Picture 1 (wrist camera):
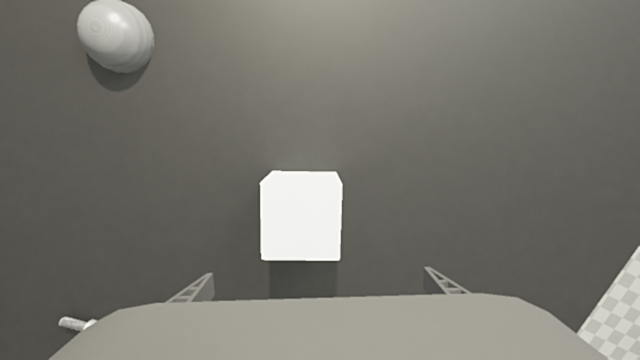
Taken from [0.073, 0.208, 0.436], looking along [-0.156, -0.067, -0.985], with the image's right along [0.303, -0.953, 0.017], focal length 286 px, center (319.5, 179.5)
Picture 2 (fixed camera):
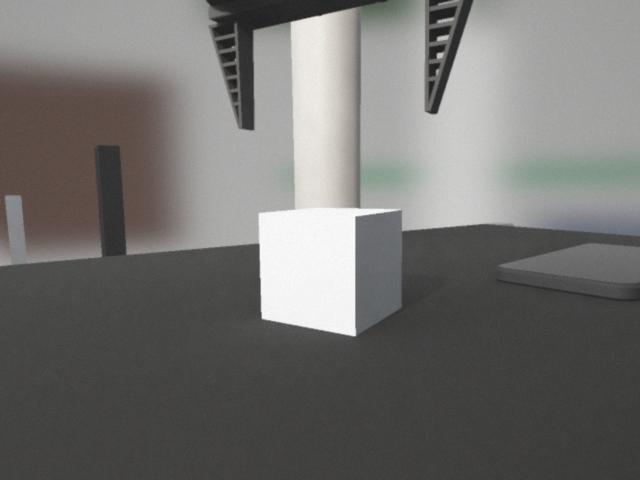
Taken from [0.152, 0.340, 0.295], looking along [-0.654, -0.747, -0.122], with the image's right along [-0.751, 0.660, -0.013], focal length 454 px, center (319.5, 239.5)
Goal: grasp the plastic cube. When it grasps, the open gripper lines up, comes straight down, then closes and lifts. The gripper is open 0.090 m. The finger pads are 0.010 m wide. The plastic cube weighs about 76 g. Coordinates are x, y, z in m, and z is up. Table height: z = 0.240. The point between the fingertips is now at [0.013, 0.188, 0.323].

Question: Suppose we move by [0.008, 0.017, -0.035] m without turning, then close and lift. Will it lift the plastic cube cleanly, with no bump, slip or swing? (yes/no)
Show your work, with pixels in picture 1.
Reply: Open fingertips: [208, 227] and [374, 223]
Their height above the table: 0.047 m
Way in: clear.
Between the pads: nothing. They close 0.004 m short of it.
Answer: no

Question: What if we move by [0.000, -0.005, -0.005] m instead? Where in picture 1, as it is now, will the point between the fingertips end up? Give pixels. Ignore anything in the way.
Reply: [330, 278]

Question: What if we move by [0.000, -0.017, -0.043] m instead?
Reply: [346, 250]

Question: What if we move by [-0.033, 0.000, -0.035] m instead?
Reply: [300, 300]

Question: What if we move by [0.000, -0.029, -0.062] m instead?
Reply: [360, 243]

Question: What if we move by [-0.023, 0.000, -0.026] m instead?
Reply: [305, 294]

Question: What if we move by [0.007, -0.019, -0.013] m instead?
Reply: [361, 263]

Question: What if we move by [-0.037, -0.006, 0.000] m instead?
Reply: [307, 357]

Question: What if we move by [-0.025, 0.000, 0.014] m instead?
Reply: [300, 355]
